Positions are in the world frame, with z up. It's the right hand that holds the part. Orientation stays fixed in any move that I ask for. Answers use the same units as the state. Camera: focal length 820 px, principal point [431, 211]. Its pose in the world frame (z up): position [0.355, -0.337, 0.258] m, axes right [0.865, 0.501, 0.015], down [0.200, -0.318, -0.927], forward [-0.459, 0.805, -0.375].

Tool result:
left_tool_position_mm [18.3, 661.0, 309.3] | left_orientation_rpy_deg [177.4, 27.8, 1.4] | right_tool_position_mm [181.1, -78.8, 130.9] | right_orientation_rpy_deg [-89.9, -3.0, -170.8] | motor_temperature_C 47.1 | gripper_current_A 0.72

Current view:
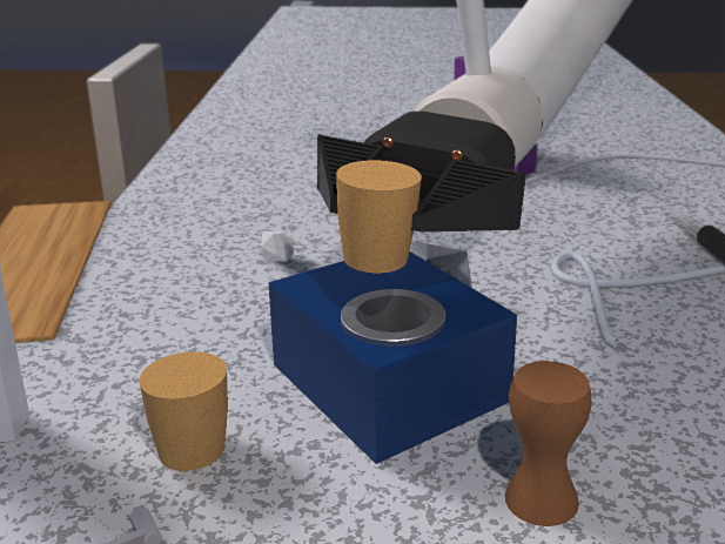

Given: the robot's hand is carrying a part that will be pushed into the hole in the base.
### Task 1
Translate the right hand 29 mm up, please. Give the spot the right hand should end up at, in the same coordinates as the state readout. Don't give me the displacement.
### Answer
[181.1, -78.8, 159.9]

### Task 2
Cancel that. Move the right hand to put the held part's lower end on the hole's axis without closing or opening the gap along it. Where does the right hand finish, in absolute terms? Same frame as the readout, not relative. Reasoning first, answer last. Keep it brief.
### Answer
Now at [181.1, -78.8, 130.9]
Move by [4.6, 6.6, 0.0]
x: 181.1 + 4.6 = 185.7
y: -78.8 + 6.6 = -72.2
z: 130.9 + 0.0 = 130.9
Final answer: [185.7, -72.2, 130.9]

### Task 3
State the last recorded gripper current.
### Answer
0.72 A
